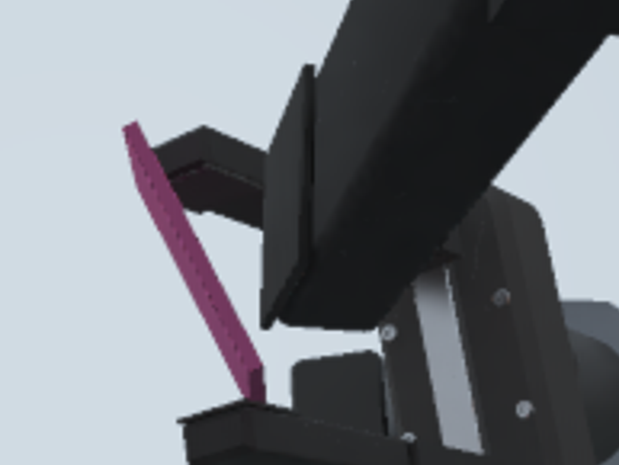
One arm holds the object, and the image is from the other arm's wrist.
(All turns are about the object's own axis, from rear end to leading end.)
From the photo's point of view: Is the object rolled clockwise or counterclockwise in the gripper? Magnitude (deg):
18 deg counterclockwise
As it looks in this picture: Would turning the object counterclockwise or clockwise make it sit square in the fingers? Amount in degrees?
18 deg clockwise
